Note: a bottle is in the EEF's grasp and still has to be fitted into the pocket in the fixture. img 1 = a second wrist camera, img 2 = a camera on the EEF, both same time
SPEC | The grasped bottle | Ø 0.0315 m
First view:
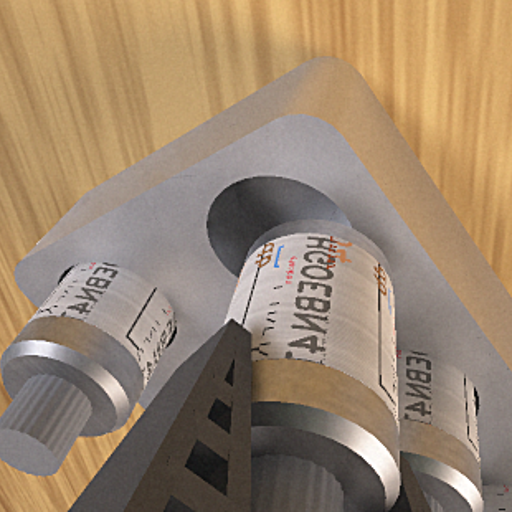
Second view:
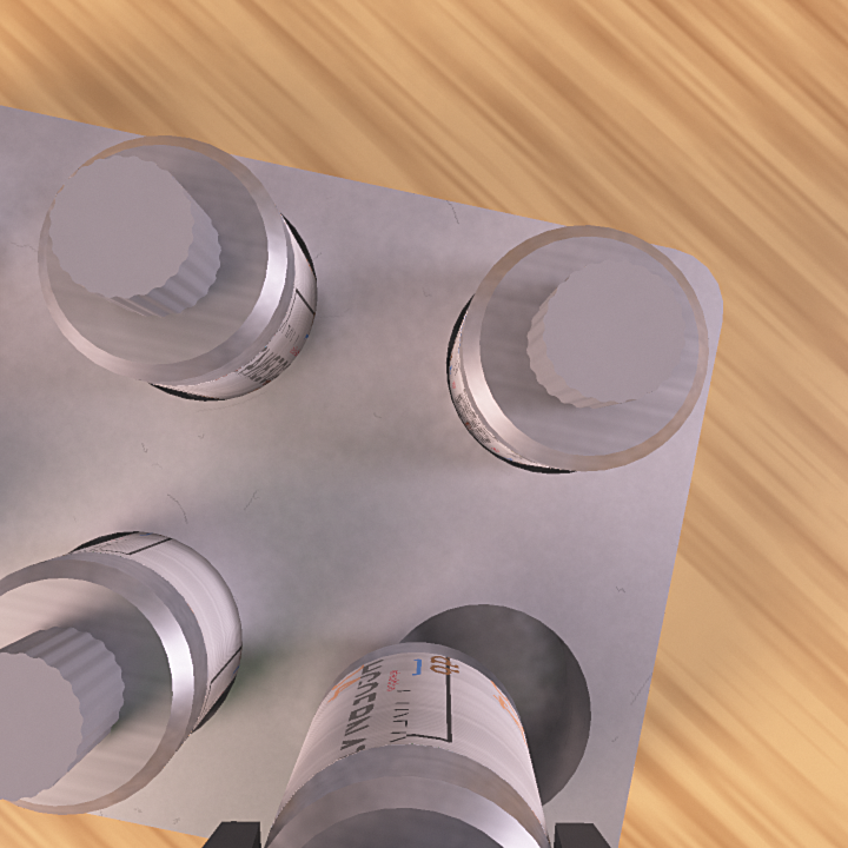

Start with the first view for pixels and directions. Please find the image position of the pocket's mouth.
x=279, y=240
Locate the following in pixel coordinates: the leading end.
x=318, y=273
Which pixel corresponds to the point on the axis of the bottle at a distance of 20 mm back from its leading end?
x=307, y=351
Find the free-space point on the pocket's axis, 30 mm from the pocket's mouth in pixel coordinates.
x=236, y=357
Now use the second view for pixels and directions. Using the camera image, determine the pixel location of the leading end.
x=417, y=741
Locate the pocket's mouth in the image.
x=482, y=714
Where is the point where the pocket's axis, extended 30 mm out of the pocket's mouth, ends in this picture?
x=505, y=802
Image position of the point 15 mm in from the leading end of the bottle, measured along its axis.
x=414, y=793
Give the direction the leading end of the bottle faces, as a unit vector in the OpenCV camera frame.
[0.02, -0.05, 1.00]
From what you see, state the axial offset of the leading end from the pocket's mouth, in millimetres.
3.4
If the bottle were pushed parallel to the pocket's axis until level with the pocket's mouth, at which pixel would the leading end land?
x=417, y=733
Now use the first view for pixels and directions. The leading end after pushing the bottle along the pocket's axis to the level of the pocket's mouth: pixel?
x=321, y=262
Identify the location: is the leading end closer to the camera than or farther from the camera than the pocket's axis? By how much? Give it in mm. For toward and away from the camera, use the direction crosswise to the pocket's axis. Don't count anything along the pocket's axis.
2.4 mm farther
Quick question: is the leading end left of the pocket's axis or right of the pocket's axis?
Right
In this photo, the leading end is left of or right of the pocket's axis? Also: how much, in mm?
10.1 mm right
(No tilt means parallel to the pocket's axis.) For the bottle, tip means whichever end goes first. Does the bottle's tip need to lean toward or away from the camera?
It needs to lean toward the camera.
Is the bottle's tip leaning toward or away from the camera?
It's leaning away from the camera.
